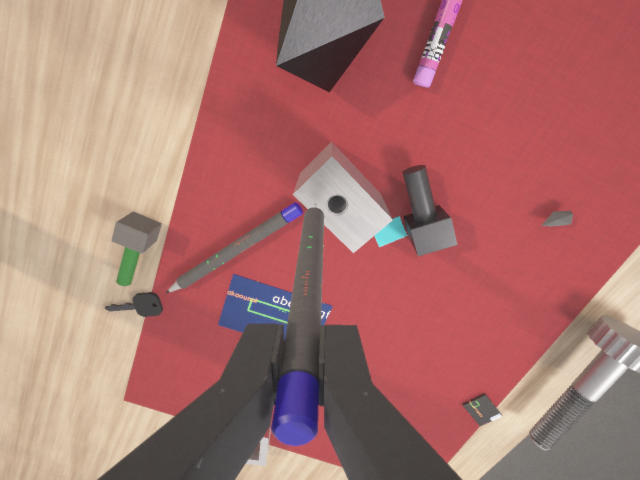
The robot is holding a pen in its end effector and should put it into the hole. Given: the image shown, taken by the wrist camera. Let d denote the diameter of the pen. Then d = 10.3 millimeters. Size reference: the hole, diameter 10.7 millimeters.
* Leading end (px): (315, 204)
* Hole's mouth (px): (337, 205)
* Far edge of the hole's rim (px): (336, 214)
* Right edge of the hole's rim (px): (346, 205)
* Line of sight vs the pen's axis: 21.8 deg
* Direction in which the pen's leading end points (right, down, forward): [0.02, -0.46, 0.89]
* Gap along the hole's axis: 6.7 mm
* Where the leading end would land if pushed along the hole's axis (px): (315, 200)
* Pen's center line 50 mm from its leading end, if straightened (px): (310, 240)
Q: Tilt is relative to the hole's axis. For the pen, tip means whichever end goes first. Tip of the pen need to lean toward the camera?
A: No
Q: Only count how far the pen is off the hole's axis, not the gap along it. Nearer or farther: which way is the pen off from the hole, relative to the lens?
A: Nearer
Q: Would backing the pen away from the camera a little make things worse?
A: No
